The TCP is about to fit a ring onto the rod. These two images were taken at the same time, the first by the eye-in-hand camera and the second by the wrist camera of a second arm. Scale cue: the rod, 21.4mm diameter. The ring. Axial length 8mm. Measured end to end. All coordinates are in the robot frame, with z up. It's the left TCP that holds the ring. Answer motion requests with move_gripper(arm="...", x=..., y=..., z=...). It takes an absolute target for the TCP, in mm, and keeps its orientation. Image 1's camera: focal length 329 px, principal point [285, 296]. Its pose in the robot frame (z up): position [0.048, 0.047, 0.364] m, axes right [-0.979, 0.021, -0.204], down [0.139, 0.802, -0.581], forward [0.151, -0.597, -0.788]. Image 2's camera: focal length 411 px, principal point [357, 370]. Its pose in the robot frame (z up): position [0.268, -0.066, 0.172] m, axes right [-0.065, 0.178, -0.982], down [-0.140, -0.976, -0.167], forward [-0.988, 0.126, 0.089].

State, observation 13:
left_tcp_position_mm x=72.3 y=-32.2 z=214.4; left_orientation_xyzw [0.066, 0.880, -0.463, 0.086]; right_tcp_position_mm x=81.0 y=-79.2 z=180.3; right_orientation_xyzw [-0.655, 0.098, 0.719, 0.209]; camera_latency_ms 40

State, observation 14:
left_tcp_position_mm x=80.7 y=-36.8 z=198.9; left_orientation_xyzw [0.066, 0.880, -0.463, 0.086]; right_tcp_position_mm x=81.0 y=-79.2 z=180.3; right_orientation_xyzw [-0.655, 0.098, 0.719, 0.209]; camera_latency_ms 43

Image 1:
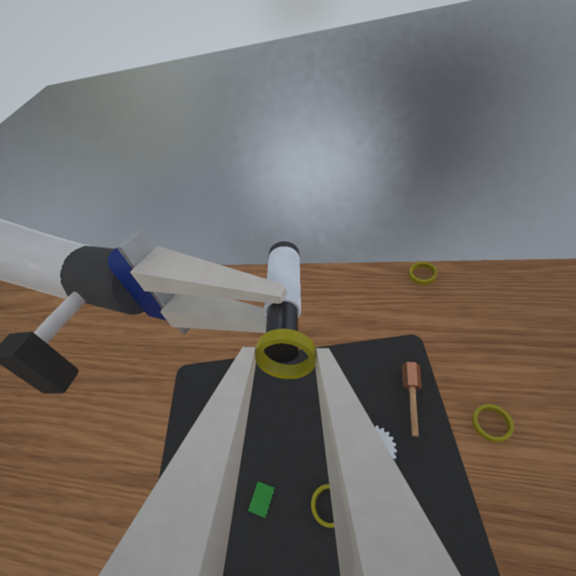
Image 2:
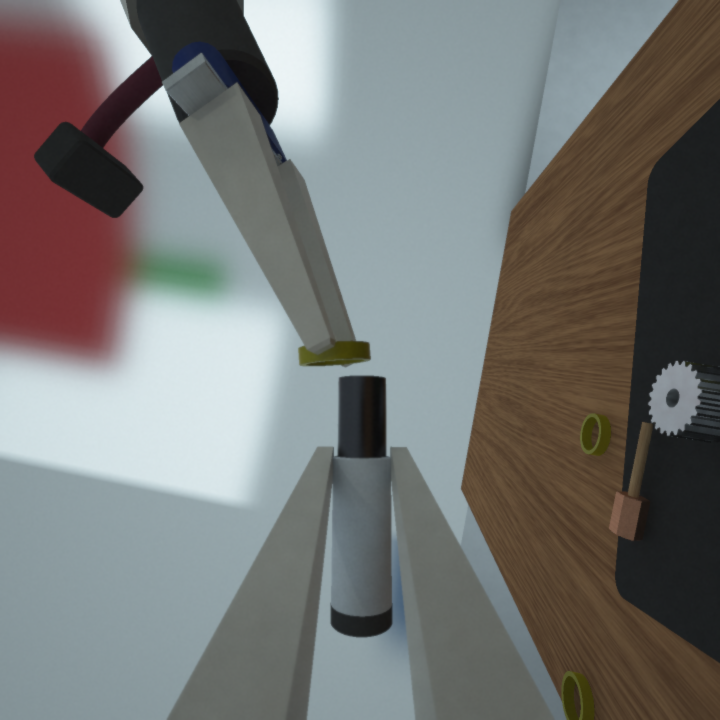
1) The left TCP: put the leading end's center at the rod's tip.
move_gripper(arm="left", x=86.7, y=-42.5, z=184.8)
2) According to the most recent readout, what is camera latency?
43 ms
